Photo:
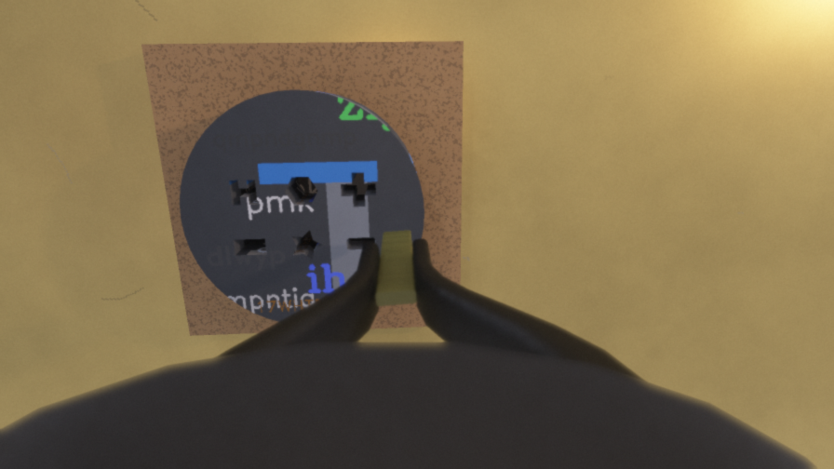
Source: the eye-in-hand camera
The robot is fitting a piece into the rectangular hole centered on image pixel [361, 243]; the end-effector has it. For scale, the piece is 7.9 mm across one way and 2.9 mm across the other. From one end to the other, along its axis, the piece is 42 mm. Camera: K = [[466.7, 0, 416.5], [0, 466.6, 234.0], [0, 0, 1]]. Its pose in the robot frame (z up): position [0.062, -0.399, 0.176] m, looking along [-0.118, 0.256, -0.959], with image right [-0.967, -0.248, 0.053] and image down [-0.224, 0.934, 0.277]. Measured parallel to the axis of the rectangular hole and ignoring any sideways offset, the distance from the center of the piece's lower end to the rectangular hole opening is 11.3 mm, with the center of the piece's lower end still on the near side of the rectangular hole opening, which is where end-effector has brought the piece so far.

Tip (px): (397, 235)
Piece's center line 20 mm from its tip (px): (396, 259)
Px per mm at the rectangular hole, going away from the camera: 3.1
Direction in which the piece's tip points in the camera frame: [-0.03, -0.29, 0.96]
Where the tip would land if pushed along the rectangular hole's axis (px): (396, 225)
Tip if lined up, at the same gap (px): (358, 255)
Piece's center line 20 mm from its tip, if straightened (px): (398, 259)
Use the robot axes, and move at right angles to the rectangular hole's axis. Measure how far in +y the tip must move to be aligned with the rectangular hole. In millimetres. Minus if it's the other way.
+8.2
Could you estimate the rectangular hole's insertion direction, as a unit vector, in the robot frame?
[0.00, 0.00, -1.00]
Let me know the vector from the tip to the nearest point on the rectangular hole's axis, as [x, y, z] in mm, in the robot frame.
[9.3, 8.2, 0.0]
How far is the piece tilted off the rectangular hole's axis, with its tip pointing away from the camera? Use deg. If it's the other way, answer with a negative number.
-1
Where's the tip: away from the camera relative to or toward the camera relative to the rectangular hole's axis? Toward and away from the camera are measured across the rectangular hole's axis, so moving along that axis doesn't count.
Toward
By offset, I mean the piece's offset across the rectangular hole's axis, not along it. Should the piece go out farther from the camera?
Yes
